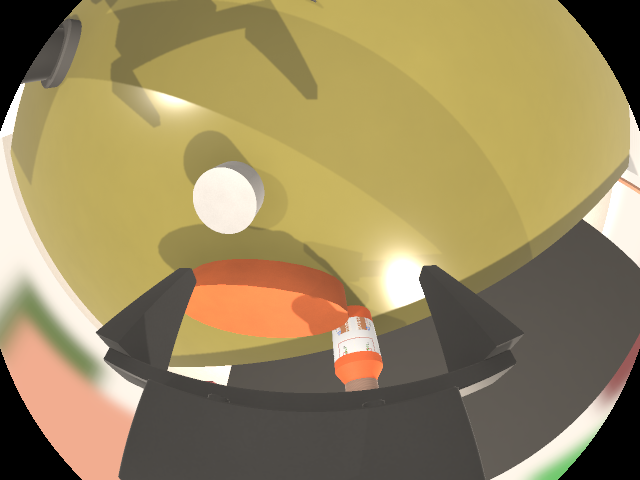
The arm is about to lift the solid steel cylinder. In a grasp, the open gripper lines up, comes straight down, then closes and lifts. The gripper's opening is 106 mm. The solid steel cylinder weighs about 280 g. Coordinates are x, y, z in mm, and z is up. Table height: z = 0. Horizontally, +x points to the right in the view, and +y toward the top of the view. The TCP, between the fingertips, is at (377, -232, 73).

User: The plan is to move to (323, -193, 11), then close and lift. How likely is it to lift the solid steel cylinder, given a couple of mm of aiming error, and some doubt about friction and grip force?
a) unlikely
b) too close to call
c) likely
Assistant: a

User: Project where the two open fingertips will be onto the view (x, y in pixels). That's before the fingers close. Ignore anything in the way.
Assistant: (164, 175) and (305, 159)

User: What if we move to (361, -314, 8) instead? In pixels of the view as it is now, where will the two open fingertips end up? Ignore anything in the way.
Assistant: (238, 297) and (352, 298)

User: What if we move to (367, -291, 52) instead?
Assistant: (223, 318) and (370, 320)

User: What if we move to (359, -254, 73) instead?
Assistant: (182, 303) and (375, 308)

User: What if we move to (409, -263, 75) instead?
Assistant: (267, 325) and (452, 312)

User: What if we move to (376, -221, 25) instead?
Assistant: (222, 213) and (390, 210)

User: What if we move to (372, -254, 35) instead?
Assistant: (221, 264) and (382, 263)
